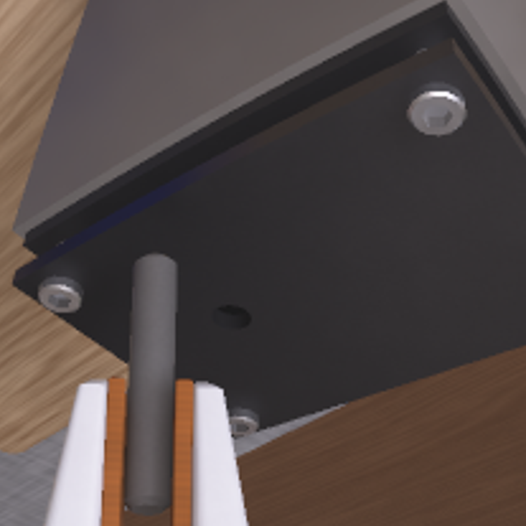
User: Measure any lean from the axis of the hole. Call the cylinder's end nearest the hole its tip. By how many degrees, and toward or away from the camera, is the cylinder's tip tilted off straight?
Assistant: 6 degrees, toward the camera.

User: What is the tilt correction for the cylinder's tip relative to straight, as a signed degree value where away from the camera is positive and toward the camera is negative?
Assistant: +6°

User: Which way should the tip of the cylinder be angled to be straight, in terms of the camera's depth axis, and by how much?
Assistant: Away from the camera, 6°

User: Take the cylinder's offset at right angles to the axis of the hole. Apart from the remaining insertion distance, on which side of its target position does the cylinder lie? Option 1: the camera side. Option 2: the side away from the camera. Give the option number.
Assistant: 1

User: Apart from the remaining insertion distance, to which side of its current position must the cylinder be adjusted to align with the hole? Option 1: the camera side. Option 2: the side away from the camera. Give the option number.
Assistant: 2

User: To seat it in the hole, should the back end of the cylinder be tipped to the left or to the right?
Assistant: left

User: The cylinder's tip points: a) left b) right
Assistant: a

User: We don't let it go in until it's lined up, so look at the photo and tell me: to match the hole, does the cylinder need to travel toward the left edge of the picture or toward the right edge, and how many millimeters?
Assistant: Toward the right edge, 11.5 mm

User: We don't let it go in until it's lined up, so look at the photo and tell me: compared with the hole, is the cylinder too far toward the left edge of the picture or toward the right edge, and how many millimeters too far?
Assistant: Toward the left edge, 11.5 mm
